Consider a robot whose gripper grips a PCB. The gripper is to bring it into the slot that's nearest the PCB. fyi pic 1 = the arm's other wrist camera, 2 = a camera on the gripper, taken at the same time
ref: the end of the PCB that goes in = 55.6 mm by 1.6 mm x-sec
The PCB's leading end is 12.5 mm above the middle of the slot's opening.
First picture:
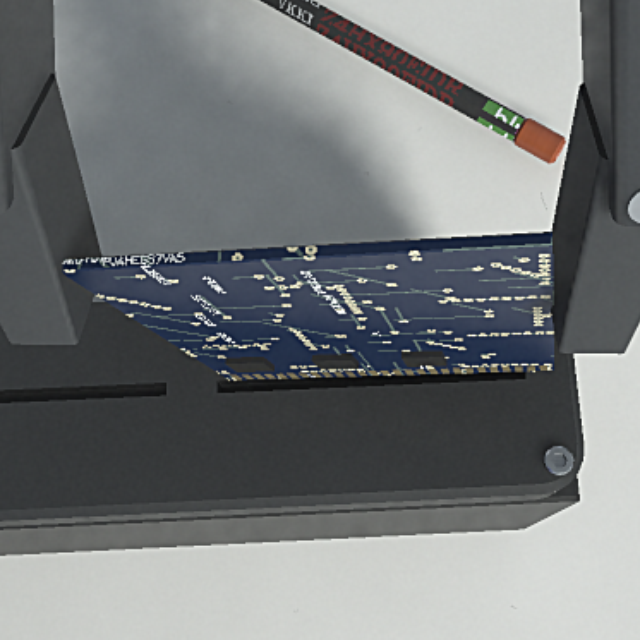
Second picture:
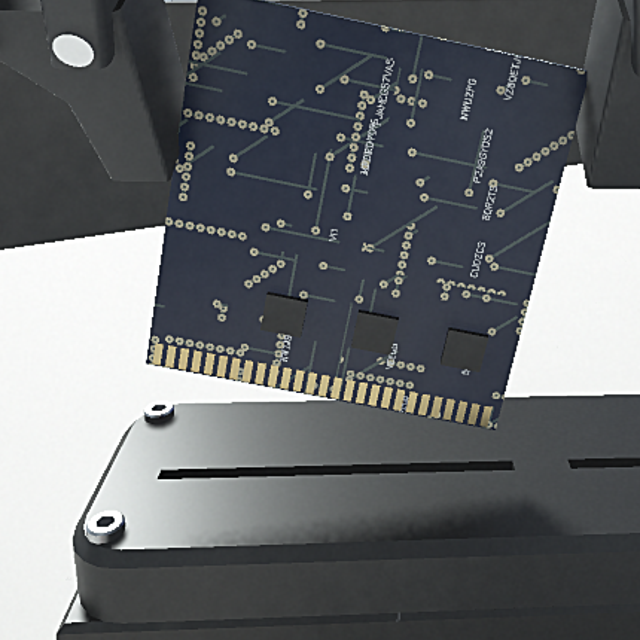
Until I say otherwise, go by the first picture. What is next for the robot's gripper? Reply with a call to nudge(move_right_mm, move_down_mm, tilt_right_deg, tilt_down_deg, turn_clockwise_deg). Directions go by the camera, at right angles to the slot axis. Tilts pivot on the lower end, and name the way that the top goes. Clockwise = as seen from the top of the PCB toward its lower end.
nudge(-2.5, -1.5, 11, -1, -4)
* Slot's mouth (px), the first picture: (371, 379)
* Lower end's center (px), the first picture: (386, 371)
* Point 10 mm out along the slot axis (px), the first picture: (372, 365)
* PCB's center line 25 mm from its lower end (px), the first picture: (356, 332)
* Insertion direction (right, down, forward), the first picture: [-0.01, 0.29, 0.96]
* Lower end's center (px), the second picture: (323, 395)
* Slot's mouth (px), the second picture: (339, 469)
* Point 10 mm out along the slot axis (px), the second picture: (338, 414)
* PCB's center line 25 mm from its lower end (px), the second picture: (352, 249)
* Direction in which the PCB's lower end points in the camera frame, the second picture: [-0.21, 0.95, 0.24]
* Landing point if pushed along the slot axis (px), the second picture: (324, 463)
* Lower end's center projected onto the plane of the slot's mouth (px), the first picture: (385, 387)
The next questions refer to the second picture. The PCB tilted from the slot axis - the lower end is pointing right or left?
Left
